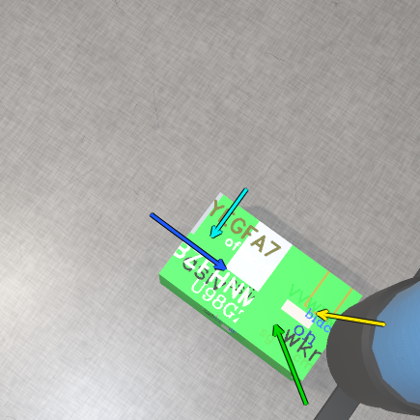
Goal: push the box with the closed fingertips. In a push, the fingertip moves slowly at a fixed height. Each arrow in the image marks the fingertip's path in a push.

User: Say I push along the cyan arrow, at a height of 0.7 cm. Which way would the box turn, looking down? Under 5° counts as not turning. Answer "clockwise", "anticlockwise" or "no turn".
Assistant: anticlockwise
